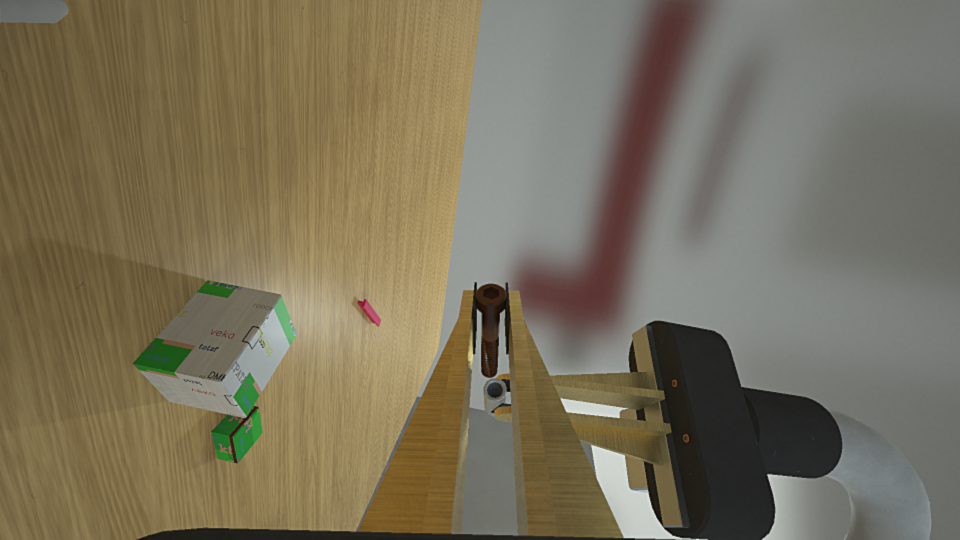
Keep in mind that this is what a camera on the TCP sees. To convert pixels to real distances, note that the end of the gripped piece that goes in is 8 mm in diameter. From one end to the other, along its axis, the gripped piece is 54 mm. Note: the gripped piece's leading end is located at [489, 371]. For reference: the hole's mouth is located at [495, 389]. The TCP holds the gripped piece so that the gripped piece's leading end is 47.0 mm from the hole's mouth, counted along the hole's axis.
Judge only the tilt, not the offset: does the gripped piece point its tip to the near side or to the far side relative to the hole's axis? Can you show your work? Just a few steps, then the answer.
Tip at [489, 371]
50 mm back along its center line: [491, 299]
If it were straight, that would be at [488, 326]
The difference has a component of 29.4 px to the far side
At about 2.3 px/mm, that's 29.4 / 2.3 = 12.8 mm
Its back end leans asin(12.8 / 50) = 15° that way, so its tip points to the near side
So: Near side
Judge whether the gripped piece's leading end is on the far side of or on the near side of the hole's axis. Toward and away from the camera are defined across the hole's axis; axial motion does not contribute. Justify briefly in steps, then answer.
Tip at [489, 371], hole at [495, 389]
Gap along the axis ≈ 47.0 mm
Pushed straight in, it lands at [489, 398]
Its miss has a component of 9.4 px to the near side
Scale that way ≈ 1.72 px/mm
Offset = 9.4 / 1.72 = 5.5 mm
So: Near side
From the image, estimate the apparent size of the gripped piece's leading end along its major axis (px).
16
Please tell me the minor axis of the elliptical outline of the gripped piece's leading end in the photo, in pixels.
13
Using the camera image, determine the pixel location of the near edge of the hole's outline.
[495, 397]
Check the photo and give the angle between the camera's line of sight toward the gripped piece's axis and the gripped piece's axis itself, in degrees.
34
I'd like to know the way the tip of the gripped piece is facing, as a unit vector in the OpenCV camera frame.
[0.00, 0.73, 0.69]
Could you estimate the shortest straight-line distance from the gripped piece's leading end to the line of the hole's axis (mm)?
6.2
